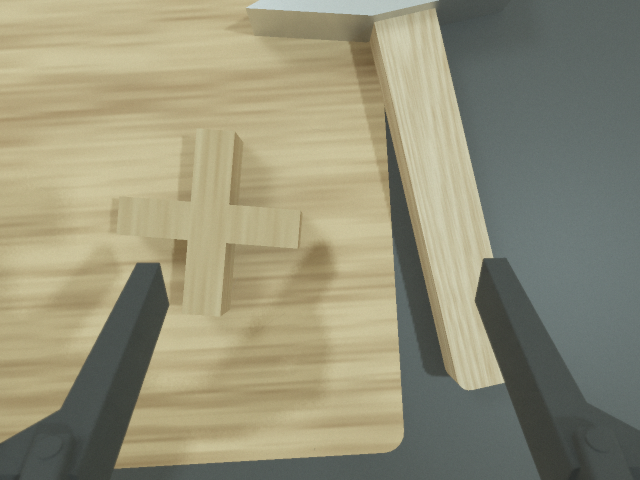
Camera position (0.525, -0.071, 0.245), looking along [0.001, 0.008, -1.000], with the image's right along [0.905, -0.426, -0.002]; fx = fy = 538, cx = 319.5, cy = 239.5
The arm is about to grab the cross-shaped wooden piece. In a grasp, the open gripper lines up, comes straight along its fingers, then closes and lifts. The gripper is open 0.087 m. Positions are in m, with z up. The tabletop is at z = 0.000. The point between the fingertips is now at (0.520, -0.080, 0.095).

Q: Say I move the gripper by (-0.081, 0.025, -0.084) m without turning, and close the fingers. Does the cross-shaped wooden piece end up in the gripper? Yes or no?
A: No

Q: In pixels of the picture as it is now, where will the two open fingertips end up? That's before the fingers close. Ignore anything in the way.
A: (28, 295) and (228, 293)

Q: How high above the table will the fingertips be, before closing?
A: 0.011 m

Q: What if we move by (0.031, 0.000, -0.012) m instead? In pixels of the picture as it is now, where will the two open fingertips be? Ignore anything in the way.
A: (271, 237) and (561, 233)

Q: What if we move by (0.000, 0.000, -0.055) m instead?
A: (207, 273) and (436, 270)
